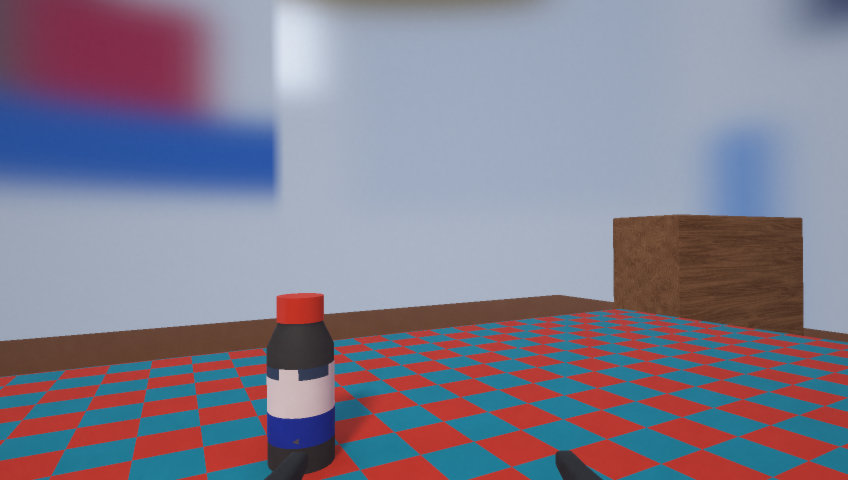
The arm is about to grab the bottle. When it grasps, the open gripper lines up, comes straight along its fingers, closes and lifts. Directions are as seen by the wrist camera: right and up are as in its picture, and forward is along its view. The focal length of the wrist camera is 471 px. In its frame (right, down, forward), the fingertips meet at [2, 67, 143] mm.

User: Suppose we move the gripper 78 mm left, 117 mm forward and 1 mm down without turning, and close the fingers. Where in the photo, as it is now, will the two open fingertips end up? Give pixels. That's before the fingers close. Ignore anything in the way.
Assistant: [219, 363] and [354, 362]

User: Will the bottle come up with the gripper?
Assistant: No.

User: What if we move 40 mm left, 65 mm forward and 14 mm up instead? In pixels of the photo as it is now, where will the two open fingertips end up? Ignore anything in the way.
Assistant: [253, 359] and [423, 358]

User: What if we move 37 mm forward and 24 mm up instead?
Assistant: [332, 351] and [528, 349]
